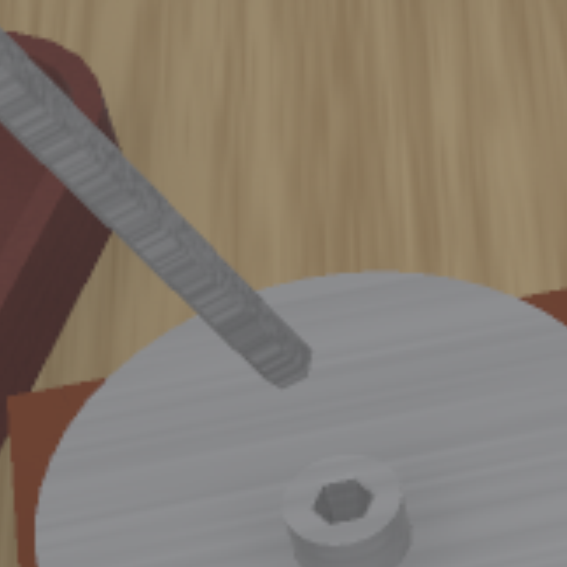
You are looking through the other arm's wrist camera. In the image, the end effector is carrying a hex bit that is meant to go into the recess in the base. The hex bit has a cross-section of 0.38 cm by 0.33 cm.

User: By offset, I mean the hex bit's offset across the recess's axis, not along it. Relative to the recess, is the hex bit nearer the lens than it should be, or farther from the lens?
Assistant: Farther
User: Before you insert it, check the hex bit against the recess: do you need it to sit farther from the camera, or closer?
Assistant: Closer
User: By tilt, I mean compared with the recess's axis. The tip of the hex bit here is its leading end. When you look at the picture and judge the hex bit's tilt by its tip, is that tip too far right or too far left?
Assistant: The tip is too far right.
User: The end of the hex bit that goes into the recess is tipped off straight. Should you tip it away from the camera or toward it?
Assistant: toward
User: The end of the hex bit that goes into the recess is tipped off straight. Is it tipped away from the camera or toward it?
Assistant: away
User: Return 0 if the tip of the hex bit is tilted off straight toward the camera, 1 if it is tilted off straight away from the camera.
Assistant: 1
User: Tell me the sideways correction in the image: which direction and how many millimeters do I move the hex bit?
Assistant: Right, 1.1 mm
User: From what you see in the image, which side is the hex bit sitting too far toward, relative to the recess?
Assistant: The left
